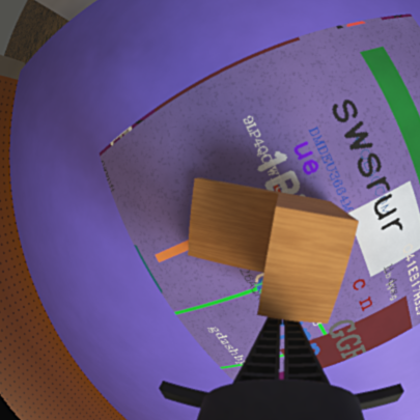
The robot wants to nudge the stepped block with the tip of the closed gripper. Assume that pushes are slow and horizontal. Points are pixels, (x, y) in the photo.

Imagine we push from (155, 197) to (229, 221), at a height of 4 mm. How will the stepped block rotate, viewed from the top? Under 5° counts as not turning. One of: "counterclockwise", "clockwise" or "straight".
straight

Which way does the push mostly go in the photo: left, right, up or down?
right
